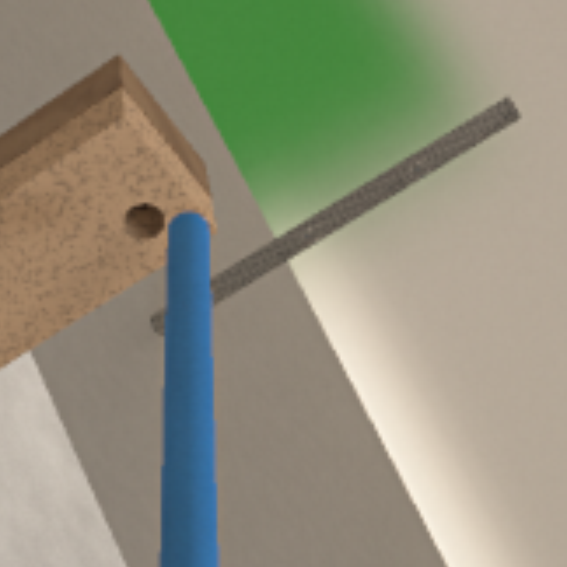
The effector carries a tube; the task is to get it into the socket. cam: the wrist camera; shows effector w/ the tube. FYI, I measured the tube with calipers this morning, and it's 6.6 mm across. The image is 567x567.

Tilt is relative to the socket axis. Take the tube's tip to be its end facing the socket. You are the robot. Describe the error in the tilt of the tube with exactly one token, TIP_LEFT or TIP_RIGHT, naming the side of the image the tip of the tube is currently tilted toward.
TIP_RIGHT

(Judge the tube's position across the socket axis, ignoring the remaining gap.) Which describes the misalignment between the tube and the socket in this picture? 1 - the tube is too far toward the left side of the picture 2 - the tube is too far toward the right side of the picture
2

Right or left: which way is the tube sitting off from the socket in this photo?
right

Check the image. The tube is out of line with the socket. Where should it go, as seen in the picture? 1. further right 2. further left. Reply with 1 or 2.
2

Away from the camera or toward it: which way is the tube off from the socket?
toward

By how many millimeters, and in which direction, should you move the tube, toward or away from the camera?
4 mm away from the camera

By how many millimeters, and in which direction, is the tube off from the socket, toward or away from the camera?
4 mm toward the camera
